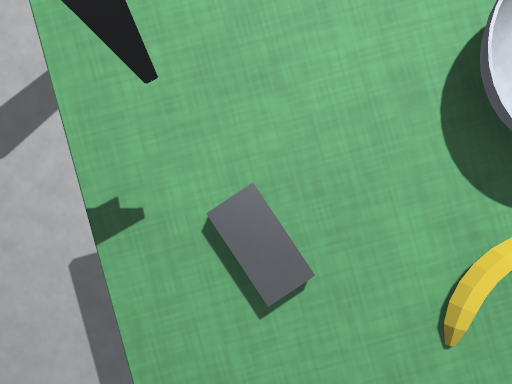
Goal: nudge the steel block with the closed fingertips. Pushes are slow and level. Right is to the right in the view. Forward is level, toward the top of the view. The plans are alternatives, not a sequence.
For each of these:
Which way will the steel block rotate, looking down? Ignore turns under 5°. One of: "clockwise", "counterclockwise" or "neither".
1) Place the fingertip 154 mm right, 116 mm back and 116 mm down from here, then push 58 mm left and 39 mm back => clockwise
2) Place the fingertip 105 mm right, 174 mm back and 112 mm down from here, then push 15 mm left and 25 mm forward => neither
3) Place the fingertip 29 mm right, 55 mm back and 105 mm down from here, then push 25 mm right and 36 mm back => neither
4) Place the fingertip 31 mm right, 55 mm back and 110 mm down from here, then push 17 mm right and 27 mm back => neither
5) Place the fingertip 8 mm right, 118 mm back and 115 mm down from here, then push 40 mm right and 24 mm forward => clockwise
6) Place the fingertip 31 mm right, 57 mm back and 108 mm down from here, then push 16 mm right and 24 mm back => neither
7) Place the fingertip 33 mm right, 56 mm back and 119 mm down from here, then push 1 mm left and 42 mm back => counterclockwise
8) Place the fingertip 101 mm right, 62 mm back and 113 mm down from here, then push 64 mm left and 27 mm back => counterclockwise
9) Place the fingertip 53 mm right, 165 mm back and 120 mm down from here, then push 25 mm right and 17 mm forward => counterclockwise
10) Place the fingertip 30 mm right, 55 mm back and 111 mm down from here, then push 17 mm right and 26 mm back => neither
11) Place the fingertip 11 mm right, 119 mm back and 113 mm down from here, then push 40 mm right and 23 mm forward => clockwise
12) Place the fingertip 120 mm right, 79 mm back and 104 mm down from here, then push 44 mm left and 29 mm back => neither
